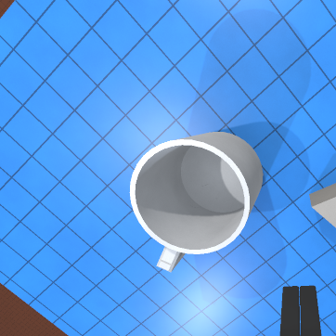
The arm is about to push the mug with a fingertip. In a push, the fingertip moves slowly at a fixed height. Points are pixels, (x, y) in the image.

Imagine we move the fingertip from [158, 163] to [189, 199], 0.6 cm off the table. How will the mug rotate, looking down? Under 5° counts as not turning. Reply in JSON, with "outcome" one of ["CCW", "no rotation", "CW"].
{"outcome": "CCW"}
